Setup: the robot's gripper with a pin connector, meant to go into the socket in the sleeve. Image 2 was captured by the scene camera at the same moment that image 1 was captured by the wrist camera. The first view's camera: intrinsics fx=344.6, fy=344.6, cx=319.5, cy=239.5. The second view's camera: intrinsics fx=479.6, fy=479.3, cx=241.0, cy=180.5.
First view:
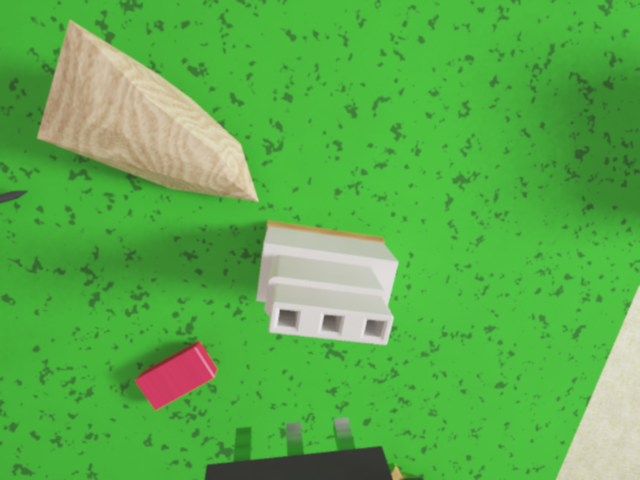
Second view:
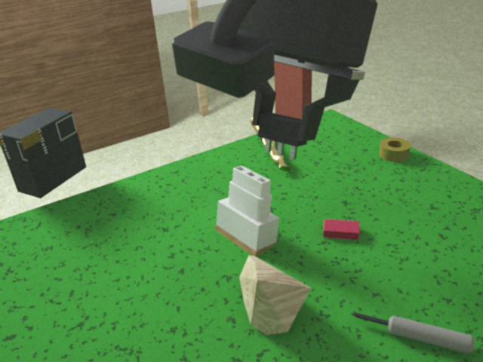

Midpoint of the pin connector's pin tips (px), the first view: (293, 427)
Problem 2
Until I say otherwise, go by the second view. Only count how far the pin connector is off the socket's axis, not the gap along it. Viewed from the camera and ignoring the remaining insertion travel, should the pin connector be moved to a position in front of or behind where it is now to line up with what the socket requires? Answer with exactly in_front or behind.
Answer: in_front
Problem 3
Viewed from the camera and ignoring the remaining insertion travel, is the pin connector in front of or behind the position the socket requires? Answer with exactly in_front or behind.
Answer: behind
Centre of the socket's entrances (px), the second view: (251, 174)
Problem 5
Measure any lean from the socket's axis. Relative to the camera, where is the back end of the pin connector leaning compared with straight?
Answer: Away from the camera
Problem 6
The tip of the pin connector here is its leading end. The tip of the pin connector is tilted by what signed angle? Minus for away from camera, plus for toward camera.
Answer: +7.0°
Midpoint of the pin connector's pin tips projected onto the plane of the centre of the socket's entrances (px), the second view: (278, 170)
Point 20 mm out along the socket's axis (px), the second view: (253, 149)
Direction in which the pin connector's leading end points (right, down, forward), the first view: [-0.14, -0.38, 0.91]
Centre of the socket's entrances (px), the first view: (331, 324)
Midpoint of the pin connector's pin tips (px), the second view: (280, 155)
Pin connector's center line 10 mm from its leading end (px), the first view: (296, 467)
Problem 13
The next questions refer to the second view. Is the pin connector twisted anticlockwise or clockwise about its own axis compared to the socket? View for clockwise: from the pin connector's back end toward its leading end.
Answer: Anticlockwise
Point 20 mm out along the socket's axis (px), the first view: (340, 373)
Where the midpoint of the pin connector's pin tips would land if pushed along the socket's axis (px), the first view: (293, 389)
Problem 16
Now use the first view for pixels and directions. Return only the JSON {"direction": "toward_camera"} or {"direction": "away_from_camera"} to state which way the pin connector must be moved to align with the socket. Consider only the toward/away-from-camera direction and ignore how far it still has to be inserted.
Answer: {"direction": "toward_camera"}
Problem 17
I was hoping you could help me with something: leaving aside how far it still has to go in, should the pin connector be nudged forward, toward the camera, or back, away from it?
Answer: forward
